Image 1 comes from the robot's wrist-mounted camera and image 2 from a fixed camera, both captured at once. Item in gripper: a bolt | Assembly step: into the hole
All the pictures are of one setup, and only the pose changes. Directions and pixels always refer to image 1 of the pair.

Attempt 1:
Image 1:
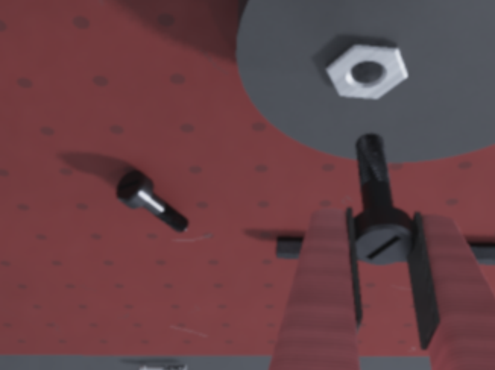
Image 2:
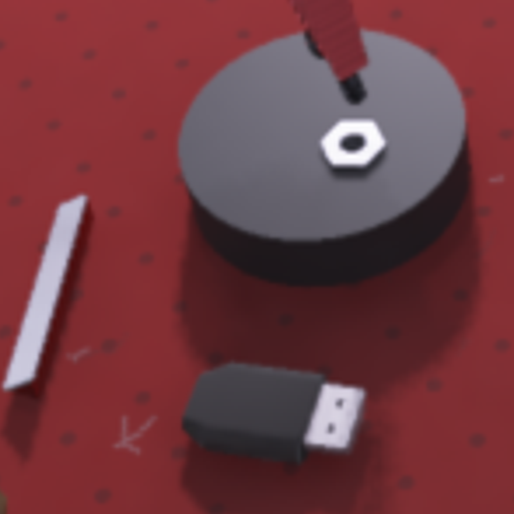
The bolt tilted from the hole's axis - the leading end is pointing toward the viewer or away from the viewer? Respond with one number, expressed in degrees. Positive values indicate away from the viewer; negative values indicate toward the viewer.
10
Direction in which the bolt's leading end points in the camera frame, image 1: [0.04, -0.76, 0.65]

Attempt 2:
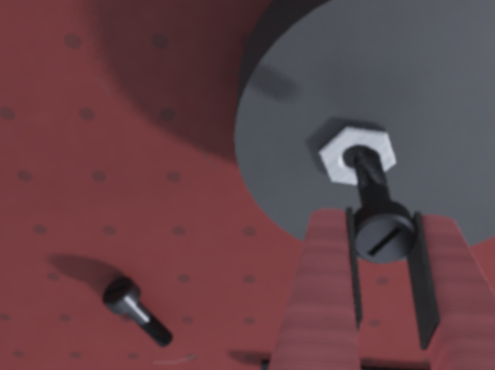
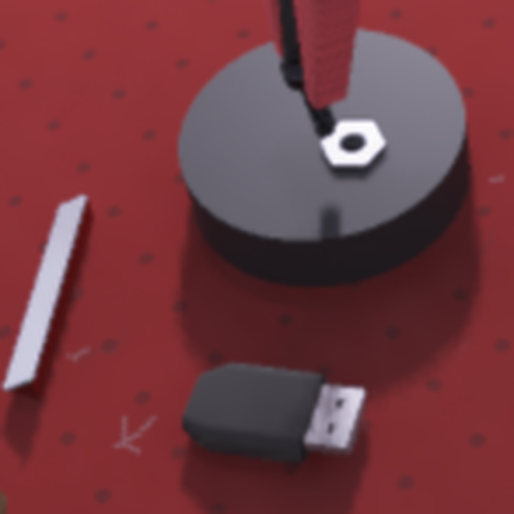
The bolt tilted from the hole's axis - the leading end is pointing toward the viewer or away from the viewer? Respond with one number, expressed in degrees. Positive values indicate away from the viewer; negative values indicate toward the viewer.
6
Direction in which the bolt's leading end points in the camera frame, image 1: [0.03, -0.61, 0.79]

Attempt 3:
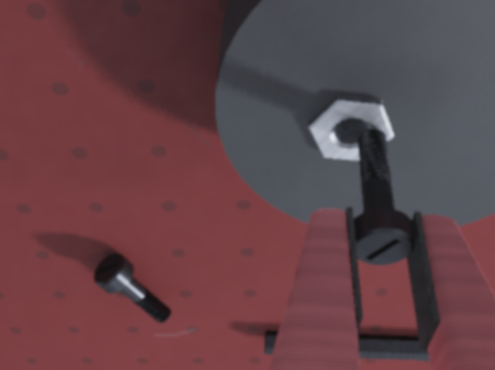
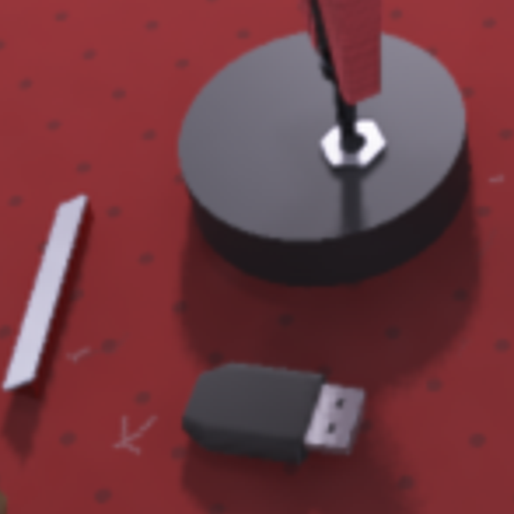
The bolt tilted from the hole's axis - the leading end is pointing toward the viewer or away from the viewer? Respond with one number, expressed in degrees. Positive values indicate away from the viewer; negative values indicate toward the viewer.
-4
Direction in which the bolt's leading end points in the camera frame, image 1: [0.04, -0.80, 0.59]

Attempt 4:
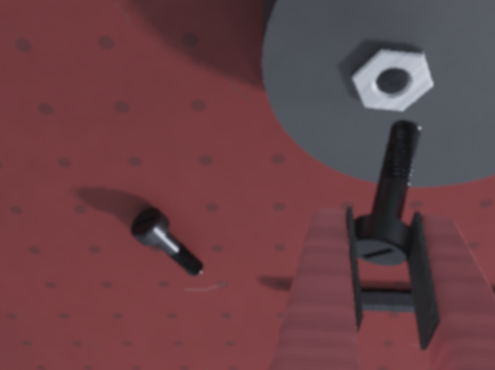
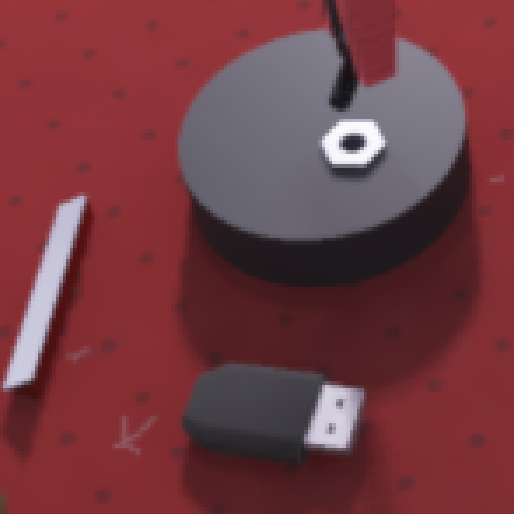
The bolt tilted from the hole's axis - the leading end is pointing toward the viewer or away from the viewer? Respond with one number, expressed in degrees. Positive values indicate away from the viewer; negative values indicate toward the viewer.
-10
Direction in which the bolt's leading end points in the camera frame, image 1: [0.28, -0.88, 0.39]

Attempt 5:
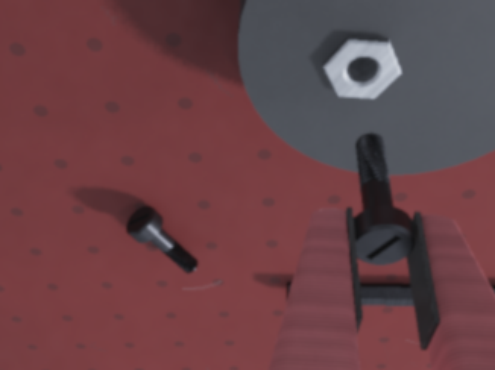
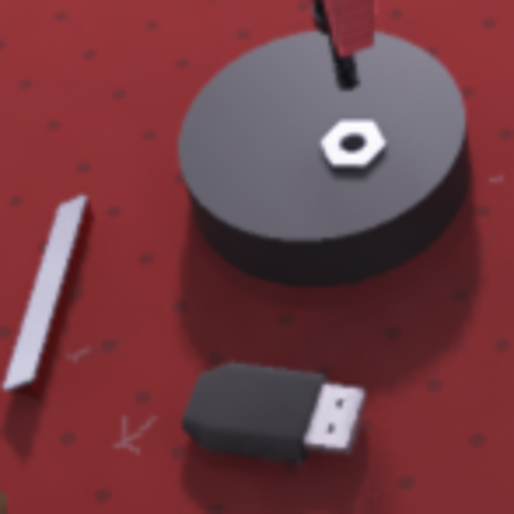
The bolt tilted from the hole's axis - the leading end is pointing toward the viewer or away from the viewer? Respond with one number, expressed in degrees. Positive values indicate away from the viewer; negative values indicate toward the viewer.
0
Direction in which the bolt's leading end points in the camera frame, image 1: [0.04, -0.76, 0.65]
